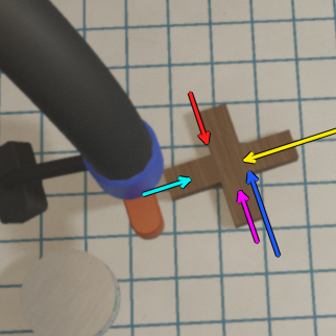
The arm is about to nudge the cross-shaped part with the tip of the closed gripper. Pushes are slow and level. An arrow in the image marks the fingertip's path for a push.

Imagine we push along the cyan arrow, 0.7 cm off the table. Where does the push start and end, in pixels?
From [143, 194] to [188, 179]

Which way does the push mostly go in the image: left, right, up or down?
right

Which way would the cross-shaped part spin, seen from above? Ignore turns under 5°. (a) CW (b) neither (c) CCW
b
